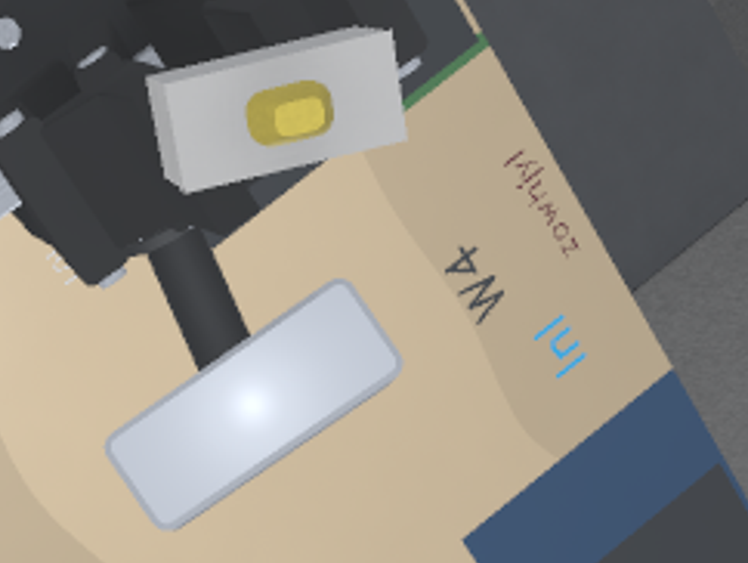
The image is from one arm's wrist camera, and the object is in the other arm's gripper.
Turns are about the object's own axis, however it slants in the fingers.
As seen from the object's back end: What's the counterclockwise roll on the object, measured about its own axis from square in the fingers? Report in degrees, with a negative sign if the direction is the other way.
22
